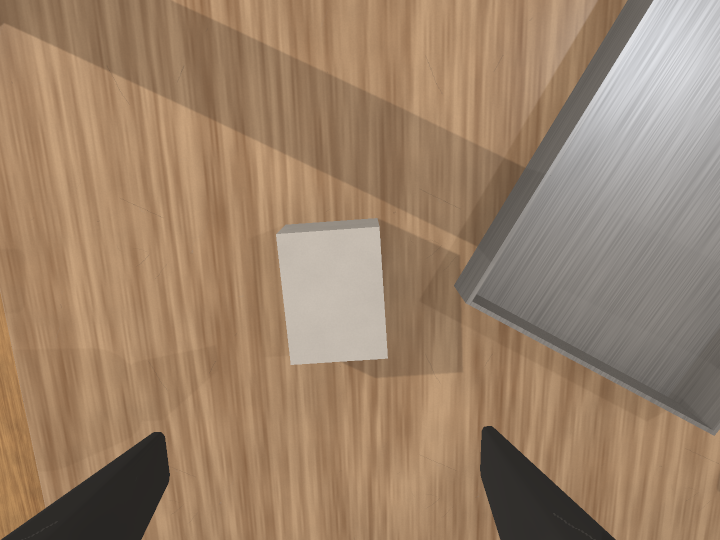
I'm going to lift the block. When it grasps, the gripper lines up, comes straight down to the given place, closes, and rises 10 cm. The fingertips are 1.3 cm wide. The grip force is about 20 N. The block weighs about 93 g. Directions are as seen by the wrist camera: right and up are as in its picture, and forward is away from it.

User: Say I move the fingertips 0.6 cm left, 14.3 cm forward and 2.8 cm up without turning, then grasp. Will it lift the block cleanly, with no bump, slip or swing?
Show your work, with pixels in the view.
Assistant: Open fingertips: (262, 298) and (401, 296)
Their height above the table: 1.9 cm
Way in: clear.
The fingers overlap it by 1.2 cm from their tips.
Width at the pads: 4.9 cm
Once gripped, the pads press on it head-on.
Weight: about 93 g
Center of mass: (335, 289), 0.3 cm horizontally from the middle of where it's gripped
The pads can hold that.
Answer: Yes.
